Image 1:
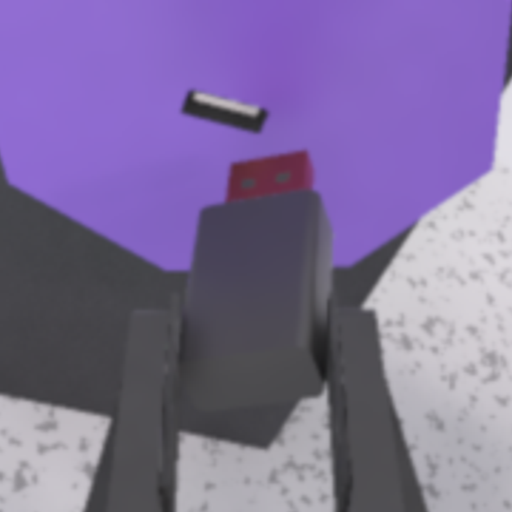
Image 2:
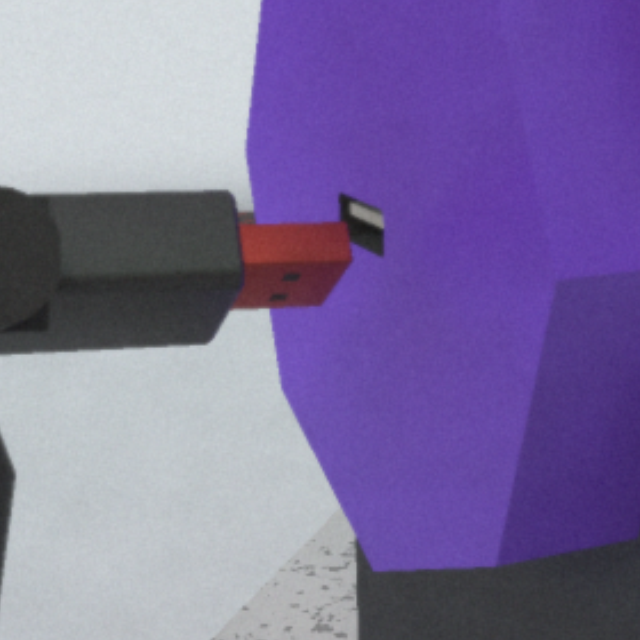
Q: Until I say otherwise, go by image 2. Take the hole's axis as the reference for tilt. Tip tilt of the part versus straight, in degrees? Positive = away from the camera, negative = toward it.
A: -3°
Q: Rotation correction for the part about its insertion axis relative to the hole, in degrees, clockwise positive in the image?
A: +35
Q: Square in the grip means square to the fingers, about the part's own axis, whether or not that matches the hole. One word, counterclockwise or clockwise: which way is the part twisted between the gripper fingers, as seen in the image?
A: counterclockwise
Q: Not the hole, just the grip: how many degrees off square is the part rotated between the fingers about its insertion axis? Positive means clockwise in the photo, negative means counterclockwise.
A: -16°
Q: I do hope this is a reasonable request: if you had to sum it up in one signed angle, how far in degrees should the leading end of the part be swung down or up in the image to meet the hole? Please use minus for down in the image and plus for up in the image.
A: +4°
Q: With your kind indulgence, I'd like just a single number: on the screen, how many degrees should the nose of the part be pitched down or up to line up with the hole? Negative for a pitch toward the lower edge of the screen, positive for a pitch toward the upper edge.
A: +4°
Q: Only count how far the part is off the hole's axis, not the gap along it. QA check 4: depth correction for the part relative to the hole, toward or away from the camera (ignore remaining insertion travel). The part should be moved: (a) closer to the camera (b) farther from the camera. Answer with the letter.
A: b
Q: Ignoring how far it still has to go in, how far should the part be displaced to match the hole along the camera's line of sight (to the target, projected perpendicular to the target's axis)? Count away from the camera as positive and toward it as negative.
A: +7.7 mm
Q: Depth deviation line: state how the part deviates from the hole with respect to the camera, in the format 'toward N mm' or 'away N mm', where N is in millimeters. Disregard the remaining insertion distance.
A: toward 7.7 mm
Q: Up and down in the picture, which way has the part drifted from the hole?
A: Down
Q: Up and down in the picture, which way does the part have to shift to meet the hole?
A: Up
